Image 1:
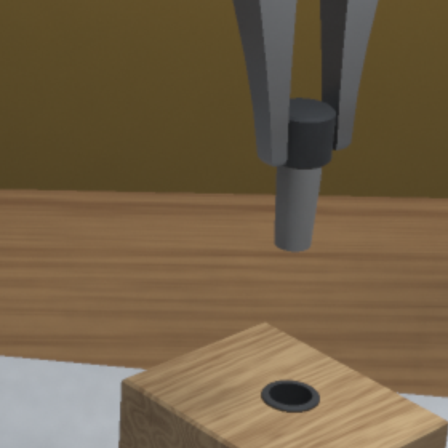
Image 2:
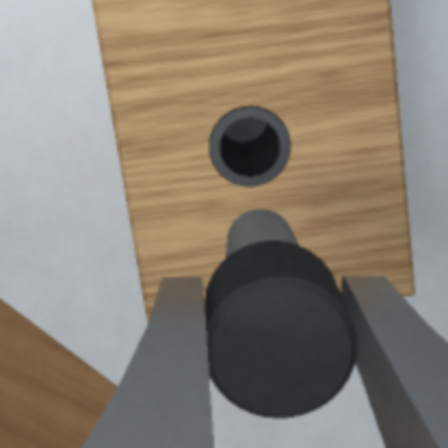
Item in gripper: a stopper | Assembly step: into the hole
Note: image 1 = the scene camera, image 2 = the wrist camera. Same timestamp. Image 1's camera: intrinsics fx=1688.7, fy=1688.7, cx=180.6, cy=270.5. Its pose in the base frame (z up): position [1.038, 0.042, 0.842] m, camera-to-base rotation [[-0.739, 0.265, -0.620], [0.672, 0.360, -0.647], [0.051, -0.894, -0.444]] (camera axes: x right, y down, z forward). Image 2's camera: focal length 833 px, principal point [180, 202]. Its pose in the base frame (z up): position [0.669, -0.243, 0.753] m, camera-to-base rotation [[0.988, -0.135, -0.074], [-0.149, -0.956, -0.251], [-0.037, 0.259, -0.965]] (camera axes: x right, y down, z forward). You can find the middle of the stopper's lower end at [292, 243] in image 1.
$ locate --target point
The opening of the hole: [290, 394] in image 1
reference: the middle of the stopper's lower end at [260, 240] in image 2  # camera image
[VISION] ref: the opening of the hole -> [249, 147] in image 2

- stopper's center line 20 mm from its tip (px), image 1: [297, 186]
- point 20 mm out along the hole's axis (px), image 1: [295, 341]
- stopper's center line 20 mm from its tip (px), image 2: [267, 279]
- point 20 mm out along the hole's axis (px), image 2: [253, 165]
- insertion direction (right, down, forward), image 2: [0.04, -0.26, 0.97]
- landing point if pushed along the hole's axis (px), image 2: [247, 174]
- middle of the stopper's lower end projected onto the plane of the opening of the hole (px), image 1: [279, 385]
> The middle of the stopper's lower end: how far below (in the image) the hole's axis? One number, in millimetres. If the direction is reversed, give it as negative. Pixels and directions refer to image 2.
6.6
